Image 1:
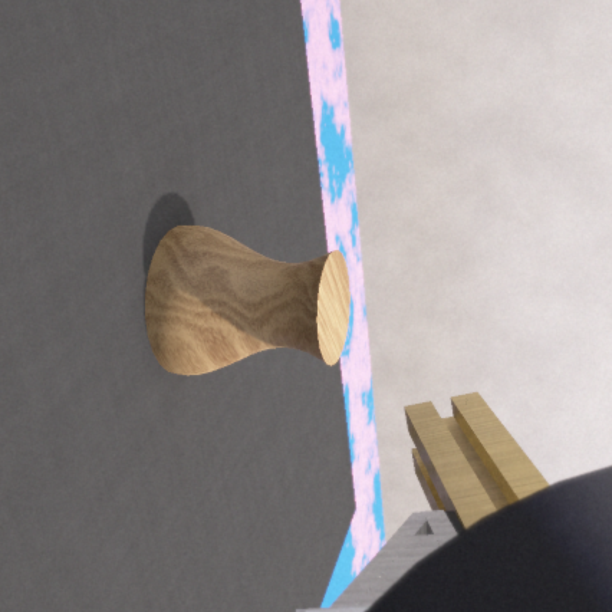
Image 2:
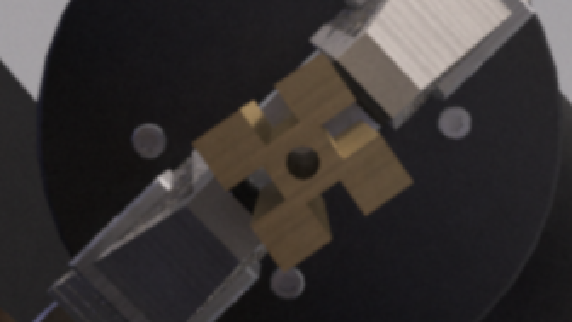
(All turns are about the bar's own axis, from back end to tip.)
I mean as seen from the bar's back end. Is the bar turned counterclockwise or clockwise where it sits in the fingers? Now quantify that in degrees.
9° counterclockwise
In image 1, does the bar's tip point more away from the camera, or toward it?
Away
